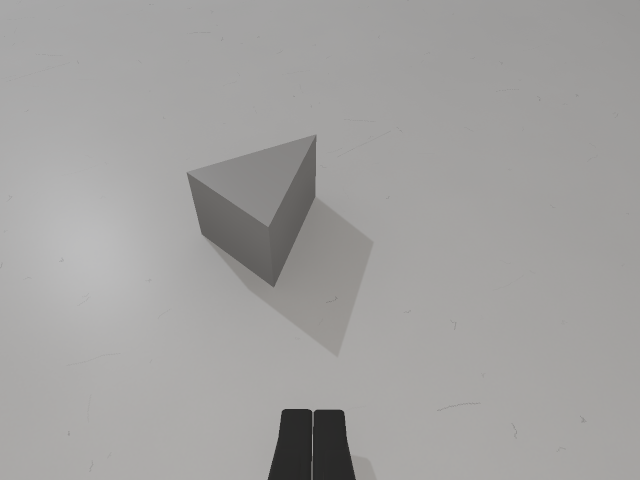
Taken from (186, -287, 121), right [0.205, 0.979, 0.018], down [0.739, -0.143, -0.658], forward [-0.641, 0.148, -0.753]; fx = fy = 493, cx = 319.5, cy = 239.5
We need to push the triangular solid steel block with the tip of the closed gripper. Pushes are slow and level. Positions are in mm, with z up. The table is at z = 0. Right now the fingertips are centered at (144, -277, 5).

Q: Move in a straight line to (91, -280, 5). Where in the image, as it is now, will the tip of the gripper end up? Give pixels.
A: (270, 253)

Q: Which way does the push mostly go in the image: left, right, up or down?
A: up

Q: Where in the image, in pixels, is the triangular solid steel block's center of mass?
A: (261, 208)

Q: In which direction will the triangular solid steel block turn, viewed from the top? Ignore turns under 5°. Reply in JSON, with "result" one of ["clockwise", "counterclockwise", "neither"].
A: {"result": "neither"}
